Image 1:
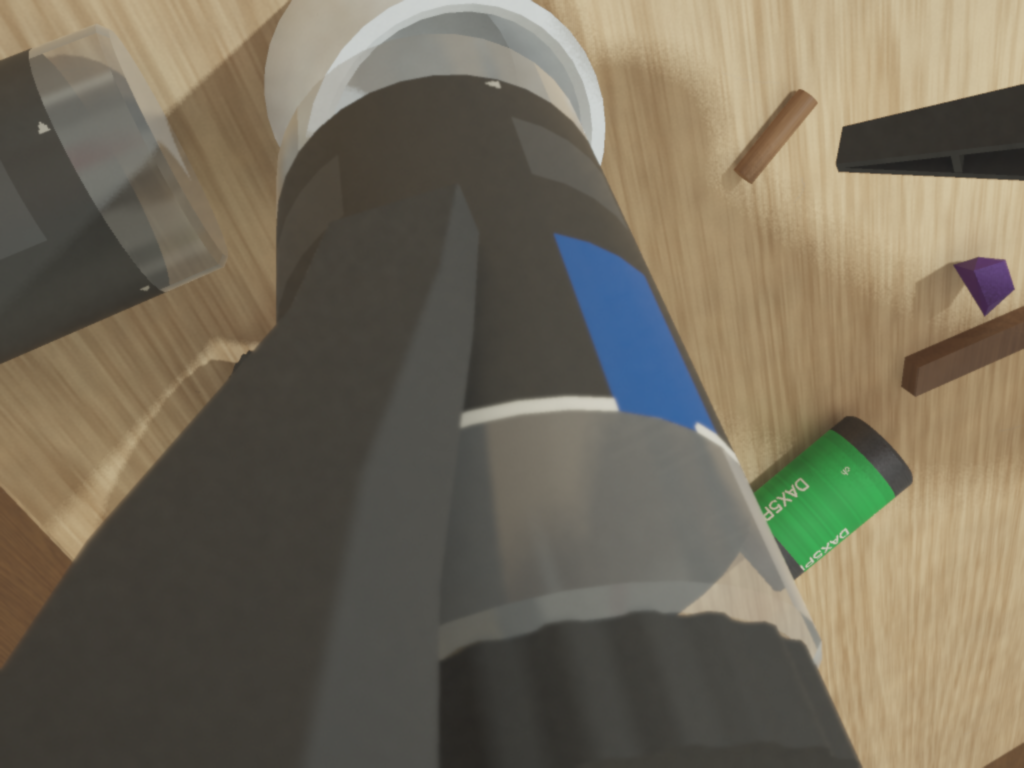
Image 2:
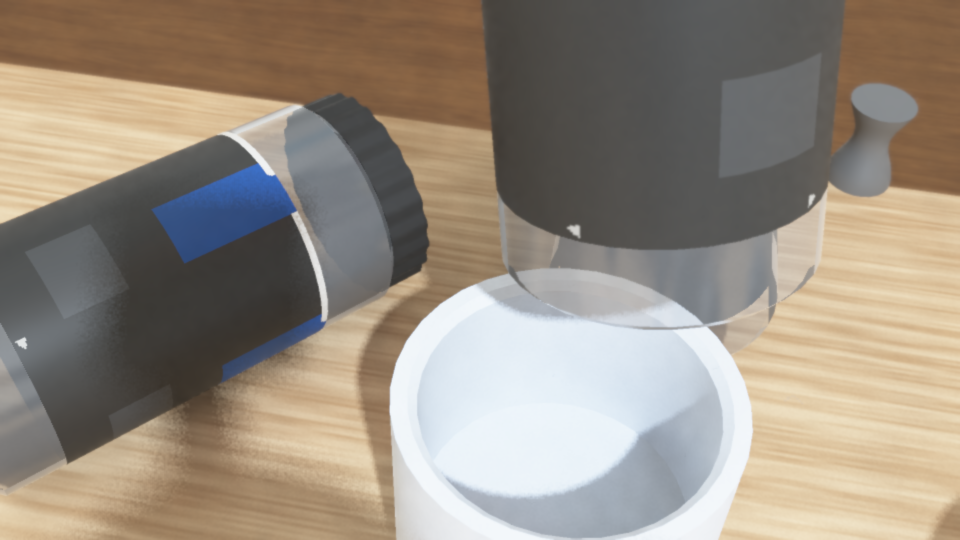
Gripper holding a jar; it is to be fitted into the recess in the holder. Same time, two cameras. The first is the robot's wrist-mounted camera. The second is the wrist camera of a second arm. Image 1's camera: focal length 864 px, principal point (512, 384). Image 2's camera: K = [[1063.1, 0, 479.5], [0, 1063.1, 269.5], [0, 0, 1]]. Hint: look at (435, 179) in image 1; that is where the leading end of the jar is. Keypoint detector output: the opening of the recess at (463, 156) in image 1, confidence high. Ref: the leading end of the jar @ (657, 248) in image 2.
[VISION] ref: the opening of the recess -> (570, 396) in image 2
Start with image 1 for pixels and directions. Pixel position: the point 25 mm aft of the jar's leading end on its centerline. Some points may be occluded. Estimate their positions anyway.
(452, 255)
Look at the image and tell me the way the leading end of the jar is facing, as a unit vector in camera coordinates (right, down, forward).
[-0.18, -0.71, 0.68]
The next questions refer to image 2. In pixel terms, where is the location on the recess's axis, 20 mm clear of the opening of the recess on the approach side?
(579, 334)
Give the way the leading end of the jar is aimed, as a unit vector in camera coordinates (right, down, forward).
[0.08, 0.86, 0.50]
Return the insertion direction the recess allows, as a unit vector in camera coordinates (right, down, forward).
[-0.03, 0.70, 0.71]
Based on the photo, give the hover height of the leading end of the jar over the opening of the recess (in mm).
32.7
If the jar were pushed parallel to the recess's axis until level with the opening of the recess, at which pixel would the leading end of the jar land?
(635, 355)
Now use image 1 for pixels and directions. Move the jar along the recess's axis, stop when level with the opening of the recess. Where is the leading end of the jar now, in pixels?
(392, 132)
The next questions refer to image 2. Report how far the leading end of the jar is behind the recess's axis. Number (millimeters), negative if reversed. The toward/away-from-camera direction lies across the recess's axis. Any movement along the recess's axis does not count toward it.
14.7
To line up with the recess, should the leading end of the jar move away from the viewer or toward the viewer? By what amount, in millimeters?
14.7 mm toward
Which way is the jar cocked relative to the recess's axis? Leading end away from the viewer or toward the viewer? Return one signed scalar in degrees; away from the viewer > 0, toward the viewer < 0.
-14
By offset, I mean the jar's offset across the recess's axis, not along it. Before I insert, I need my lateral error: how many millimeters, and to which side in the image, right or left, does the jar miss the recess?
12.0 mm, right
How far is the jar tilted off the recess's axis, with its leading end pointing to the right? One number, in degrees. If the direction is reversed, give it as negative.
9
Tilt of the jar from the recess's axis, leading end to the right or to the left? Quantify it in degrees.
9° right
